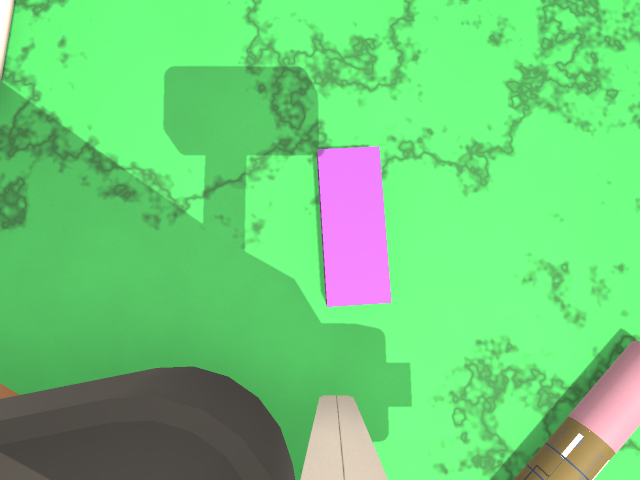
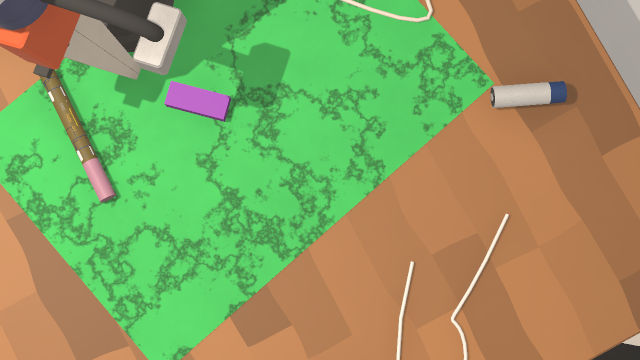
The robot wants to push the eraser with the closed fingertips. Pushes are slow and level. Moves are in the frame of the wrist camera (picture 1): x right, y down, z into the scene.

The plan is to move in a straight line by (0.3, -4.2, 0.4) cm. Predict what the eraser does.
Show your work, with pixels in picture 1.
The push goes from (335, 402) to (343, 288).
In picture 1, it goes mostly up.
The center of mass is at (351, 226).
The push's line passes through the center of mass.
Pushing up, through the center of mass, slides it with almost no turn.
Answer: It slides along with almost no turn.
